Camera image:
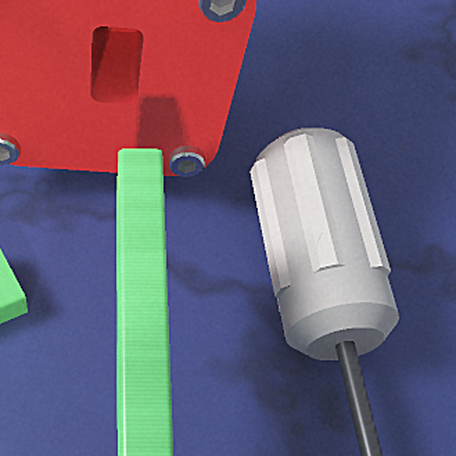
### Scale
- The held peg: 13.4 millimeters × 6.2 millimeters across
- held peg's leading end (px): (138, 177)
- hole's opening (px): (115, 67)
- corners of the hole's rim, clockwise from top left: (92, 25), (144, 29), (136, 104), (90, 101)
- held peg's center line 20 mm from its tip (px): (140, 298)
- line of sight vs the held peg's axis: 54.6°
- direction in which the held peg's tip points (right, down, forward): [0.00, -0.93, 0.37]
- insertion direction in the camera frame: [0.05, -0.89, 0.45]
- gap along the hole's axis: 2.23 cm
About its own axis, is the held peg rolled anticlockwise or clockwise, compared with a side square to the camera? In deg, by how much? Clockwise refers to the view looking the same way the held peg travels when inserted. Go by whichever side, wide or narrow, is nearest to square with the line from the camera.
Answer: 4.0° clockwise
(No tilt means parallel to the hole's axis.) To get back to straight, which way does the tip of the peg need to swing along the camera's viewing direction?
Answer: Away from the camera
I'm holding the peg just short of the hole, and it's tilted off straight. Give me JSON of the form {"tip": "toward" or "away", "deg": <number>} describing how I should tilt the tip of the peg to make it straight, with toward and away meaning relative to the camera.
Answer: {"tip": "away", "deg": 4.9}
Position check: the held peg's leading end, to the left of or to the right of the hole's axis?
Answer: right
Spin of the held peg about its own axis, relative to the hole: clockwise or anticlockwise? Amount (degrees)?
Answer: 1.3° anticlockwise
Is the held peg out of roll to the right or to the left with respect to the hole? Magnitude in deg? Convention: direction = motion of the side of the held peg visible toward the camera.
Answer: 1.3° left
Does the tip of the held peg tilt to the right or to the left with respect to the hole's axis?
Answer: left
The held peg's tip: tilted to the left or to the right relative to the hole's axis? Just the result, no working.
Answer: left
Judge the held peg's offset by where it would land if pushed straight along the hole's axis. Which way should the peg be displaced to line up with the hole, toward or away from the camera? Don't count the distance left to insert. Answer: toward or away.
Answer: toward
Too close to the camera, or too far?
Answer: Too far.
